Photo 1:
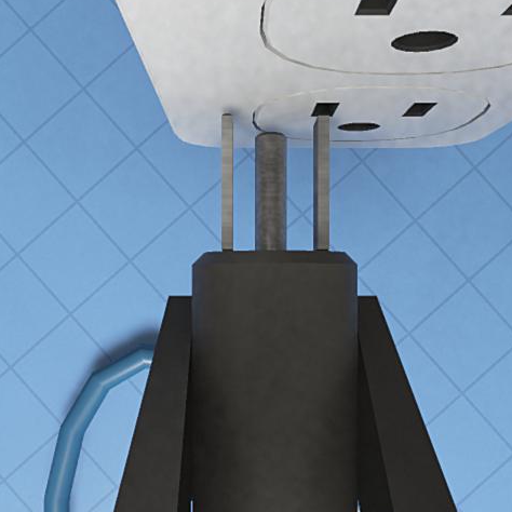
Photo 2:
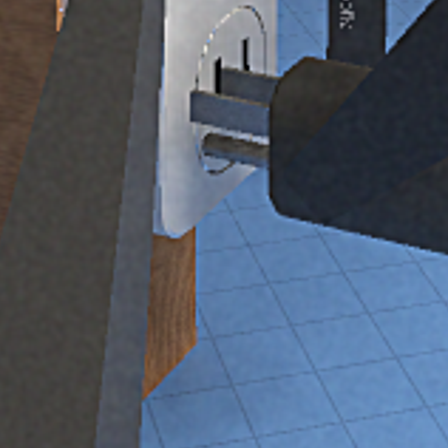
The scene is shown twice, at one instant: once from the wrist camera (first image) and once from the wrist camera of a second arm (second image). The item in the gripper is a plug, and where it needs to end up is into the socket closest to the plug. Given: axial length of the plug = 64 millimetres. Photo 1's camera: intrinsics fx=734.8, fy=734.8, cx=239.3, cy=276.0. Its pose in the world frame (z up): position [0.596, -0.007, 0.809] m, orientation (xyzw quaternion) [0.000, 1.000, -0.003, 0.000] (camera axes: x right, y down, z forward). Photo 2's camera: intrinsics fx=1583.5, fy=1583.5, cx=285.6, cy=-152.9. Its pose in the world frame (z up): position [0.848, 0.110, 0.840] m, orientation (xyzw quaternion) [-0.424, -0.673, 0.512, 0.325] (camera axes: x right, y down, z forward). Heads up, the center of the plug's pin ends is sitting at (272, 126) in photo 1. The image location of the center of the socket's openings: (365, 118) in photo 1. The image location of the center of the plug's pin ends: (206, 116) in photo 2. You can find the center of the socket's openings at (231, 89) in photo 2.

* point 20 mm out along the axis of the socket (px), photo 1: (365, 259)
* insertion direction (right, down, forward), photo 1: [0.00, -1.00, 0.01]
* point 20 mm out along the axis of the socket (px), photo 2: (319, 107)
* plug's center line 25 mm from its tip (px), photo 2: (320, 140)
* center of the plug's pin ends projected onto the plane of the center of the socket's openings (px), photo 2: (201, 115)
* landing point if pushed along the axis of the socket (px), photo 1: (272, 118)
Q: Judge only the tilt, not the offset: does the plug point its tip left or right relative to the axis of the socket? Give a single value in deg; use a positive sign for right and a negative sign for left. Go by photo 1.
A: 0
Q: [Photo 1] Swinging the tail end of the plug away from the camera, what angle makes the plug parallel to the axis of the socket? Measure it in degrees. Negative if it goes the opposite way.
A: 0
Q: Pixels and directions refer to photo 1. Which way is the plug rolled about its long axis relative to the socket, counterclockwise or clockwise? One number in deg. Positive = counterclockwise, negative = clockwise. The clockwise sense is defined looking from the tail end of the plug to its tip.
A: 0
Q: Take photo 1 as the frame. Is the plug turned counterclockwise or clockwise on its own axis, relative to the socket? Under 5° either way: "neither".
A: neither
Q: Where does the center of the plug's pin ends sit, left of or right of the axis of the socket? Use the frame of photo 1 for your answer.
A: left
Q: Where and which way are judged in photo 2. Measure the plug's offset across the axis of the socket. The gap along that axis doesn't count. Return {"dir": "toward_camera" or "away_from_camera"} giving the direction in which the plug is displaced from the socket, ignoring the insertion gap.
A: {"dir": "toward_camera"}
